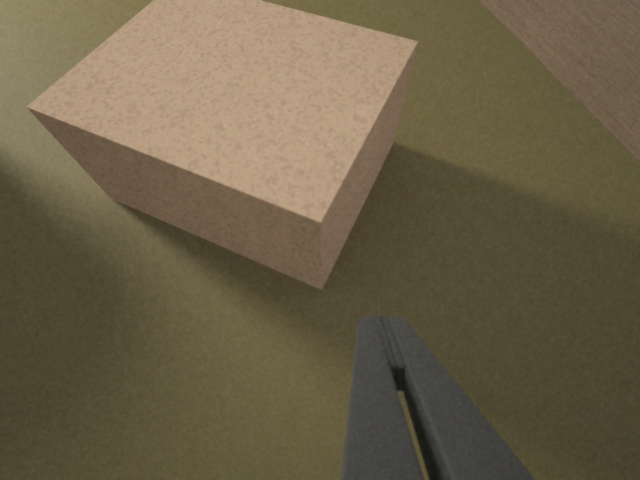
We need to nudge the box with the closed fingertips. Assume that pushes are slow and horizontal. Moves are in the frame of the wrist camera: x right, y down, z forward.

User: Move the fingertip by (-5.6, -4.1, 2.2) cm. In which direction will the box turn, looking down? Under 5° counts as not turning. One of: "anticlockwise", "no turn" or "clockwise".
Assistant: no turn
